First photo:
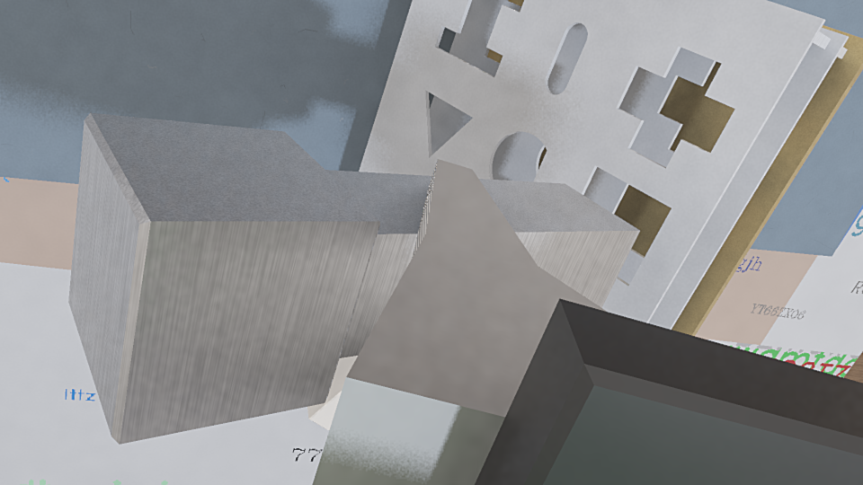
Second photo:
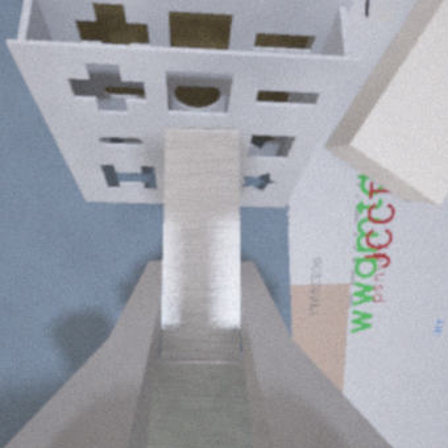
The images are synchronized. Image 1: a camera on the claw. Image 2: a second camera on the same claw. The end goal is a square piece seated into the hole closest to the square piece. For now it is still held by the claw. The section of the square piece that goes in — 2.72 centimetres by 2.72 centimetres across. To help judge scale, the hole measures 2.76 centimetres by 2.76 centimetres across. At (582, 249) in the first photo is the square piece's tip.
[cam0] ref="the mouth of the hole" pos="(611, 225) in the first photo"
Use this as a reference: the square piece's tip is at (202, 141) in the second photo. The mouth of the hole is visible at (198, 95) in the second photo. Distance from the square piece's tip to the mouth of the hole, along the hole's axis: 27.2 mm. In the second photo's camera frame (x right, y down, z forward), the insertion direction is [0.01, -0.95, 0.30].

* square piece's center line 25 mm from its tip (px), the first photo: (520, 252)
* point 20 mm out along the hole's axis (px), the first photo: (579, 230)
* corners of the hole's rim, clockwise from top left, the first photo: (595, 165), (671, 208), (628, 286), (558, 240)
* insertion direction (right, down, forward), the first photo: [0.67, -0.10, 0.74]
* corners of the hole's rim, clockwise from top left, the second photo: (165, 70), (233, 73), (227, 116), (168, 113)
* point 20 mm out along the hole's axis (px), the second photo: (197, 134)
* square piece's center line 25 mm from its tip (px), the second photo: (201, 202)
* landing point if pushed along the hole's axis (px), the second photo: (203, 85)
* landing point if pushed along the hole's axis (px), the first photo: (625, 240)
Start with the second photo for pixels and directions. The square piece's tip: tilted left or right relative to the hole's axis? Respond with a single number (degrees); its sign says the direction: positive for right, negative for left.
-1
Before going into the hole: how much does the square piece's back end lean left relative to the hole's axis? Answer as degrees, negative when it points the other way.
-1
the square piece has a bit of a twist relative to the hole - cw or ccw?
ccw
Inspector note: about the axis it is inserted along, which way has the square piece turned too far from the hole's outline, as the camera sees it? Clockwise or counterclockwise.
counterclockwise
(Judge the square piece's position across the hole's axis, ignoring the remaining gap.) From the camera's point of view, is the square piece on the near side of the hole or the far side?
The near side.
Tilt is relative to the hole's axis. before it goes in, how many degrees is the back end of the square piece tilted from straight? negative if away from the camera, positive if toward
-10°
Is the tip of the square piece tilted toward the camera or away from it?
toward
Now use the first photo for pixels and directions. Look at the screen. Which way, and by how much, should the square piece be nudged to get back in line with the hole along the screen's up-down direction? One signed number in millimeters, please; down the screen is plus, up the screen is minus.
-5.4 mm
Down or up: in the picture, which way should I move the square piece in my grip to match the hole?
up
